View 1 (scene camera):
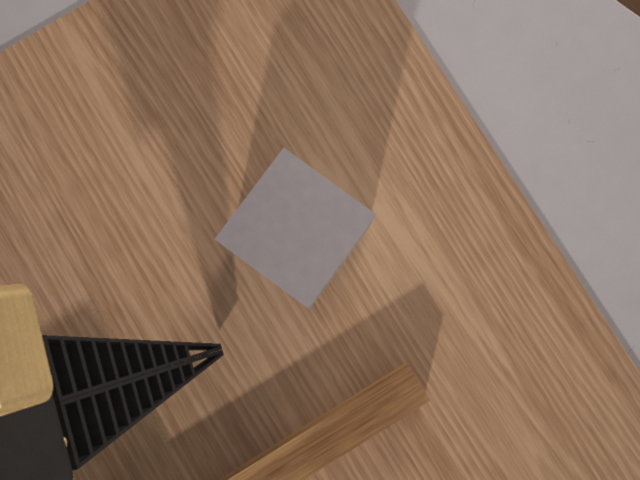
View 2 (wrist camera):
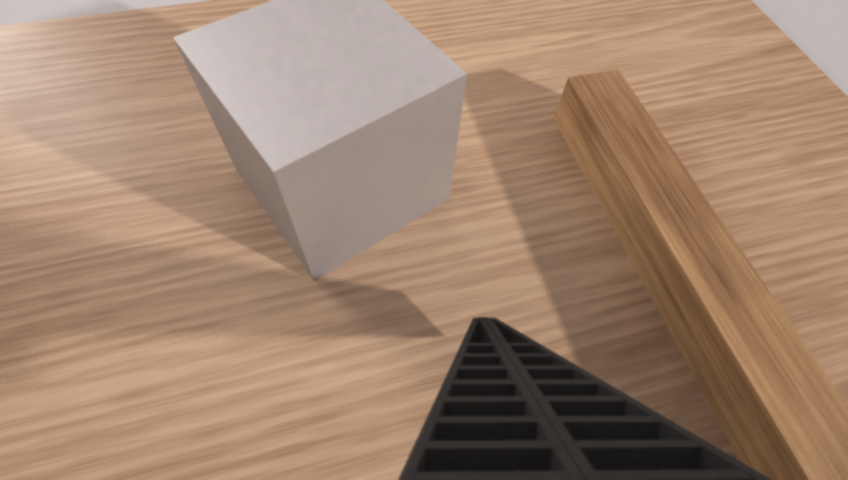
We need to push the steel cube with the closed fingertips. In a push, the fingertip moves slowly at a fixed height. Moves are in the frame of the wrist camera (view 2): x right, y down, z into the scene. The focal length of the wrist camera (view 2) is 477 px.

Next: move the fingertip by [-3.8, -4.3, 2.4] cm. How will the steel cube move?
It slides along with almost no turn.

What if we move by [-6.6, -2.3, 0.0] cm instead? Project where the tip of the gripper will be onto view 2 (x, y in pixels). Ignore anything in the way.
[268, 258]

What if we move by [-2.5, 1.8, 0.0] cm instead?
[401, 392]

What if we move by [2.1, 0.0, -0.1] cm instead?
[552, 335]
